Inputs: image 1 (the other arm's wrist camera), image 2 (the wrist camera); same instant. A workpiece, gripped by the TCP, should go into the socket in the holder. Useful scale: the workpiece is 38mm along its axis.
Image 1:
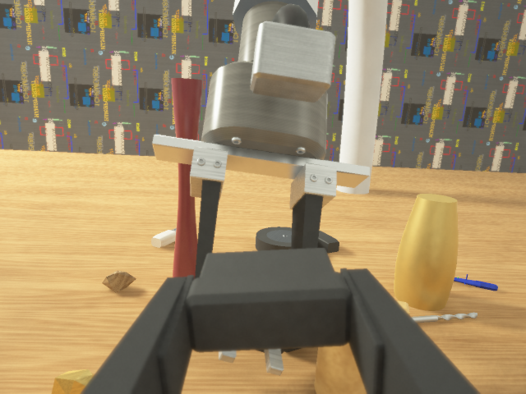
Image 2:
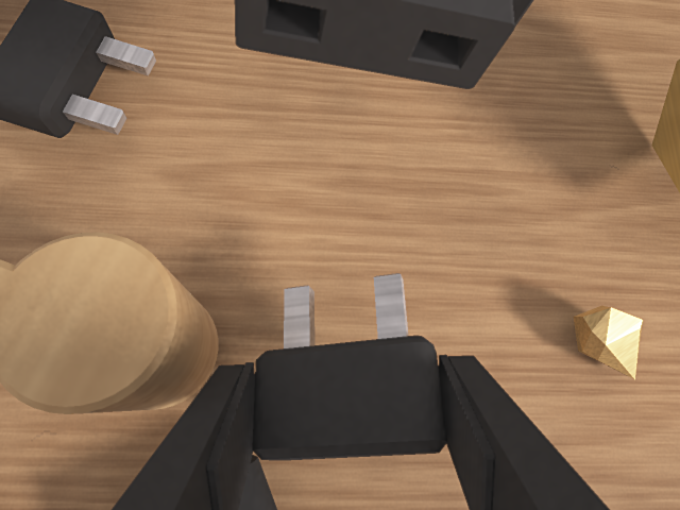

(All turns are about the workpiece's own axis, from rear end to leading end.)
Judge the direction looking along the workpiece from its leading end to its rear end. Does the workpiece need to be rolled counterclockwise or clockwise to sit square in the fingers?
counterclockwise
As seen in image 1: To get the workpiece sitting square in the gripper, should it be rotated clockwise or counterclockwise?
counterclockwise
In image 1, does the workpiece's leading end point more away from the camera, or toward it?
toward
